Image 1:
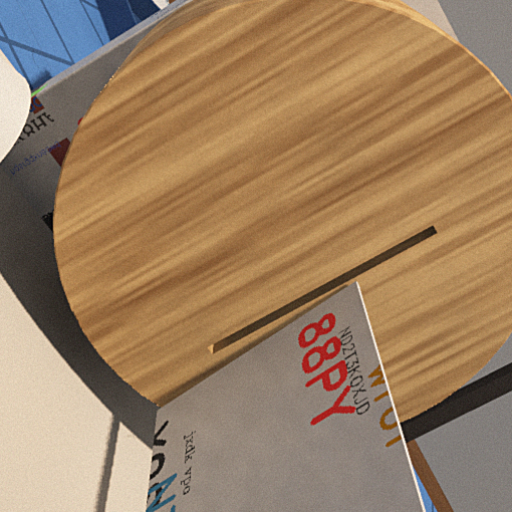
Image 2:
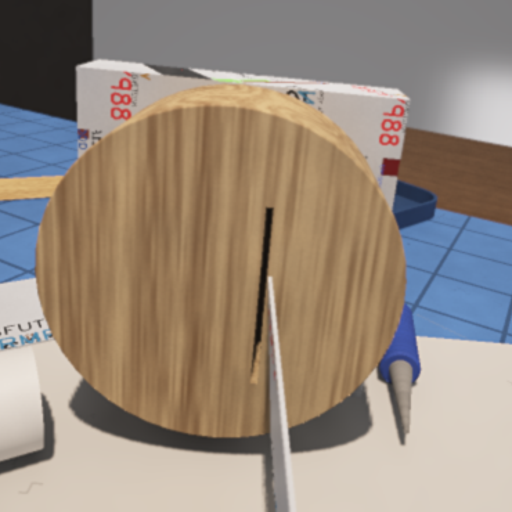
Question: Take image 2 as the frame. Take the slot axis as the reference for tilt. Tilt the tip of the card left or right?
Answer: Right
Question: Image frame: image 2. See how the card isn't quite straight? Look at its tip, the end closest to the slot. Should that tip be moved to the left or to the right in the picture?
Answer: Right
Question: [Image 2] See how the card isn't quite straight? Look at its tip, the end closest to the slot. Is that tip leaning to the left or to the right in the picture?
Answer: Left
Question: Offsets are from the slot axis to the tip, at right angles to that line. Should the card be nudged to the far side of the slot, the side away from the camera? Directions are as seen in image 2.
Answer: No
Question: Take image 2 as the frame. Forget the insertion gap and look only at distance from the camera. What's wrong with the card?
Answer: Too far from the camera.
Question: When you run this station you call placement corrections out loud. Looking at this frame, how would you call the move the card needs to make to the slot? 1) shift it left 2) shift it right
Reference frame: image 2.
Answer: 1
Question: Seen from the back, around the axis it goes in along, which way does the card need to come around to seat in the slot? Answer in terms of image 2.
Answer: Clockwise
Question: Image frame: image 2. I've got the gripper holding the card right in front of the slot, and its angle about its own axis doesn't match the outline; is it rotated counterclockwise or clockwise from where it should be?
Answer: It's rotated 5.7° counterclockwise from where it should be.
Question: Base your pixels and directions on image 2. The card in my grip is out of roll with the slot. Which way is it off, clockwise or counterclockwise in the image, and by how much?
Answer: Counterclockwise, by 5.7°.
